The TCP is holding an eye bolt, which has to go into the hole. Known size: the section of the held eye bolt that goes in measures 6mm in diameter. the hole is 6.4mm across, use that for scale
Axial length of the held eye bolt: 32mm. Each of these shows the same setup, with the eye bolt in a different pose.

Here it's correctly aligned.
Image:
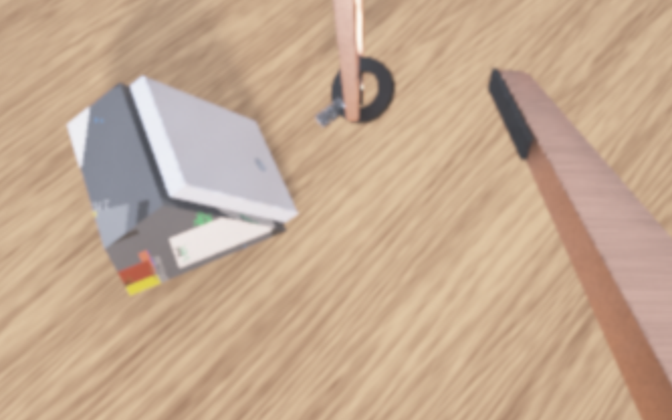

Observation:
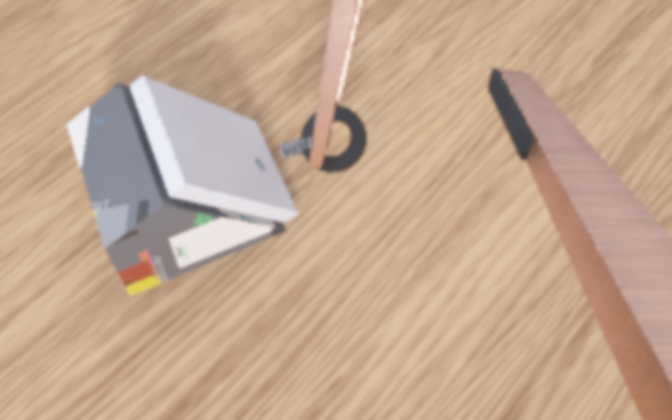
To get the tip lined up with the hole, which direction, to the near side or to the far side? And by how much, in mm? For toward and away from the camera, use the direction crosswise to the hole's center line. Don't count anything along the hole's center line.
Far side, 4 mm

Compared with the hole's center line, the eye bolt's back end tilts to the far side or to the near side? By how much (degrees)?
Far side, 0.3°

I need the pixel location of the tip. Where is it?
[282, 150]

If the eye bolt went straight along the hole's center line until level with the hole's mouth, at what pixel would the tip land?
[257, 168]

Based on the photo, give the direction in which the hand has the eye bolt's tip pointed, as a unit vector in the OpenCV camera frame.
[-0.93, 0.25, 0.27]

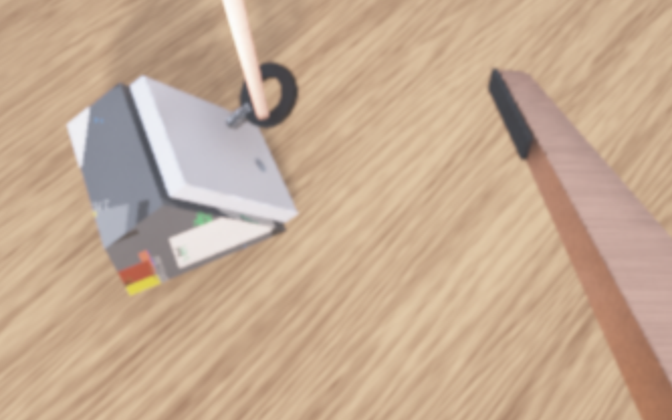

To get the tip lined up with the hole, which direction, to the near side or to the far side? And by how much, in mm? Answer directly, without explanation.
Far side, 1 mm

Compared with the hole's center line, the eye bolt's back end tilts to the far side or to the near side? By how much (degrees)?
Near side, 4.5°

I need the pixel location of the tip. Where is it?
[230, 124]

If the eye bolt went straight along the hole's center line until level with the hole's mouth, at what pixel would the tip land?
[229, 124]

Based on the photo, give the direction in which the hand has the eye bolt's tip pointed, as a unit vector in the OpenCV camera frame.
[-0.75, 0.58, 0.34]

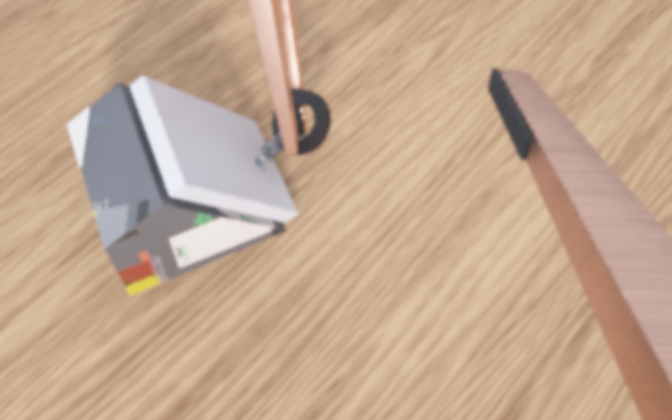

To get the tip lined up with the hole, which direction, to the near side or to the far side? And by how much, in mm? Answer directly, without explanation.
Near side, 3 mm

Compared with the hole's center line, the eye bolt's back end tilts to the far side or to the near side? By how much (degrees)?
Near side, 0.5°

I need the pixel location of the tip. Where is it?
[264, 155]

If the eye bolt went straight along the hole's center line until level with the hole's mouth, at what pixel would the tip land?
[259, 158]

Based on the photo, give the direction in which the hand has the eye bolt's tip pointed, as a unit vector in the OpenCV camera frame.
[-0.71, 0.66, 0.26]

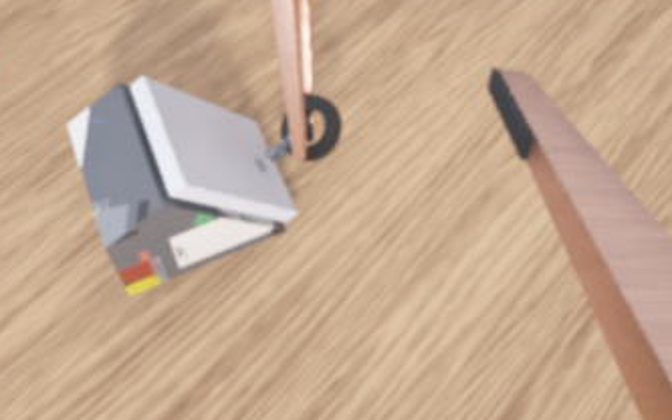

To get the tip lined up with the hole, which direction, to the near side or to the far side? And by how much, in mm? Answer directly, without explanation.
0 mm

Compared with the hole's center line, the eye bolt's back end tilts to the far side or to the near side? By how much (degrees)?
0.0°

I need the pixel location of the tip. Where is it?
[270, 157]

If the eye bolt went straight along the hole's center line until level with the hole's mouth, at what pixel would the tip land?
[260, 165]

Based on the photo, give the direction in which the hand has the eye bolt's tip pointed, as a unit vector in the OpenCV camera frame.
[-0.76, 0.59, 0.26]

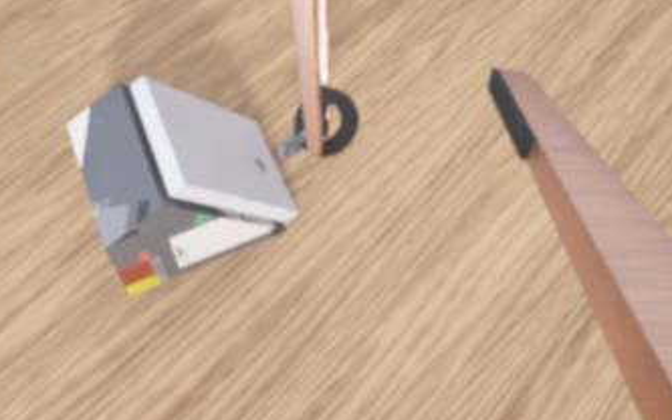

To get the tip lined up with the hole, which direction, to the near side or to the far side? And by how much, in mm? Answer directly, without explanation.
Far side, 10 mm

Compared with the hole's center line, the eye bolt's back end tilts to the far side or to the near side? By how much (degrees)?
0.0°

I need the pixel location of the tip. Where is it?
[283, 153]

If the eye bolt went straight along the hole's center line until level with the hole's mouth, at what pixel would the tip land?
[254, 174]

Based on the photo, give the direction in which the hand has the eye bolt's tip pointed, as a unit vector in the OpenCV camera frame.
[-0.77, 0.59, 0.26]

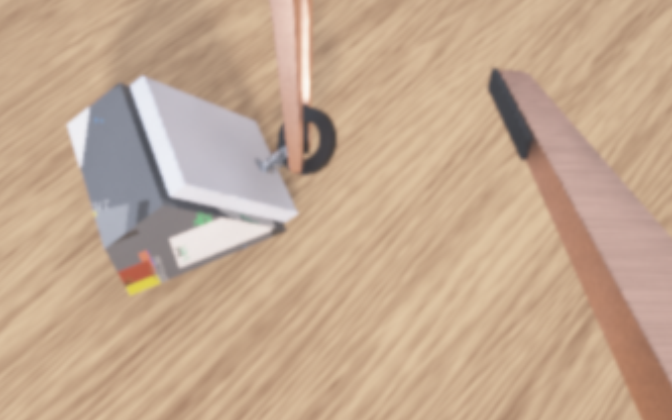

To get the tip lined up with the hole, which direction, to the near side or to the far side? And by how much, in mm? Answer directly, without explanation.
Far side, 3 mm

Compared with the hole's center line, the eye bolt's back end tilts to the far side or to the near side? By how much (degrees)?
Near side, 7.7°

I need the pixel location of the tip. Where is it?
[267, 168]

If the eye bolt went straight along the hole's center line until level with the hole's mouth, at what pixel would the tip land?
[261, 172]

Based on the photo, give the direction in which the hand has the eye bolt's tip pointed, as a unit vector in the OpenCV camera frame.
[-0.74, 0.56, 0.39]
